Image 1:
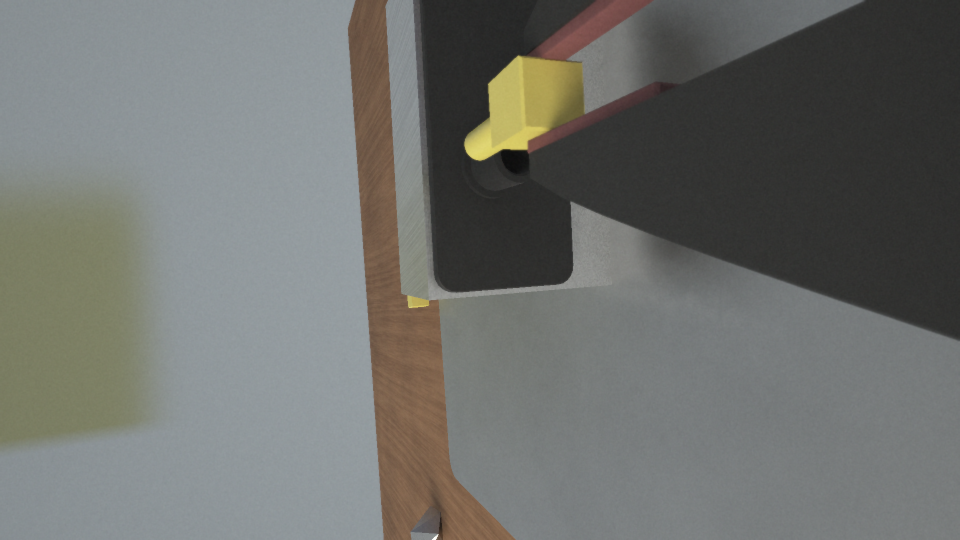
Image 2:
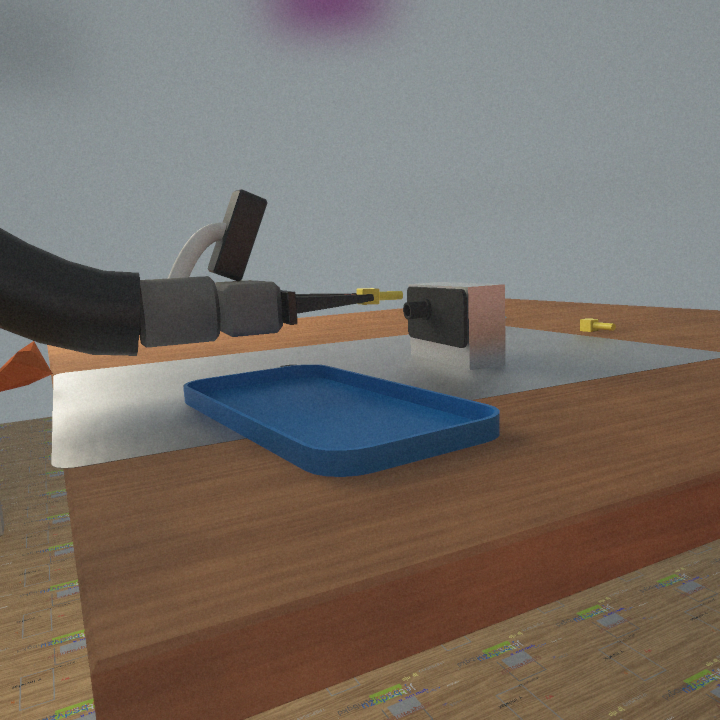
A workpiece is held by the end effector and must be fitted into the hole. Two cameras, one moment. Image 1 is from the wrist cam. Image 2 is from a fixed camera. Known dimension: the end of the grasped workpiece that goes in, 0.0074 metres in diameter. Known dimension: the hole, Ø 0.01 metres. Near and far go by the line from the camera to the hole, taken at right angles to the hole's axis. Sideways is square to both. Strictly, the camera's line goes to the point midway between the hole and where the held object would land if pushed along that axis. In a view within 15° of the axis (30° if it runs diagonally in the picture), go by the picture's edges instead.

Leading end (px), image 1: [478, 145]
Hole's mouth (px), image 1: [519, 154]
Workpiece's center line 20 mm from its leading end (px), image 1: [511, 122]
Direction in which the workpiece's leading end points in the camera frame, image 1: [-0.35, 0.00, 0.94]
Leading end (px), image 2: [401, 295]
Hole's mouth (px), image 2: [406, 310]
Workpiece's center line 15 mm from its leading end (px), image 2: [385, 295]
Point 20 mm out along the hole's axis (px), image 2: [385, 312]
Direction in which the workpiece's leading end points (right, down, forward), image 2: [0.92, -0.07, 0.39]
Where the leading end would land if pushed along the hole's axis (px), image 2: [406, 294]
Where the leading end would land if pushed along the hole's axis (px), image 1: [470, 149]
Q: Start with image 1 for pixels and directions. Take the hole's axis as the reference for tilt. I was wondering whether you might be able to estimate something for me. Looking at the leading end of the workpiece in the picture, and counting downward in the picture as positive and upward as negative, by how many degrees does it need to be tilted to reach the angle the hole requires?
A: -2°
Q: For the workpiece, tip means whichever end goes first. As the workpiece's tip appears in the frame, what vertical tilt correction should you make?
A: Tip tilted up
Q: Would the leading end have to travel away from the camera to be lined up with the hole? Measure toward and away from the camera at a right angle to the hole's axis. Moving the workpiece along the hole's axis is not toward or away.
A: Yes
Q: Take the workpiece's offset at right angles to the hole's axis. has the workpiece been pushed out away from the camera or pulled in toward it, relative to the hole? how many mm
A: pulled in toward the camera, 12.1 mm
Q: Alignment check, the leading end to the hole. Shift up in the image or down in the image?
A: Down
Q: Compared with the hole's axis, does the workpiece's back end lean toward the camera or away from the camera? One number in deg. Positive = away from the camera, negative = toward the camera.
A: -1
